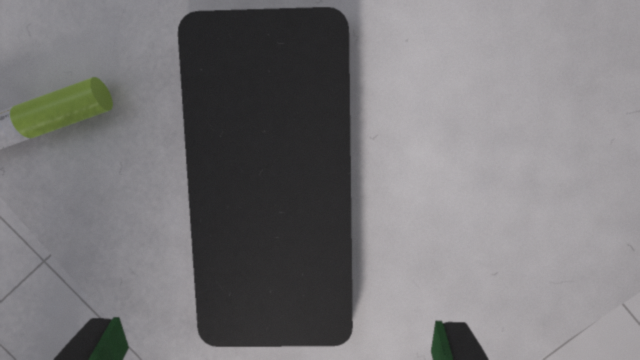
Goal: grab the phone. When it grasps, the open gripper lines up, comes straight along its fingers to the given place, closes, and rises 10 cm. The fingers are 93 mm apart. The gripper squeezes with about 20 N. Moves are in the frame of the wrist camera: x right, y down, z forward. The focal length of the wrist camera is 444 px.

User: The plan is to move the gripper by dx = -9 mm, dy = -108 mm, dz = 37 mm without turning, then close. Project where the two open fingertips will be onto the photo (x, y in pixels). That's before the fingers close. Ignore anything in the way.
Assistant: (144, 21) and (384, 18)

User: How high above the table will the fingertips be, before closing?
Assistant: 35 mm

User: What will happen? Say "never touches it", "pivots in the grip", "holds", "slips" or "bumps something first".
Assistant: never touches it
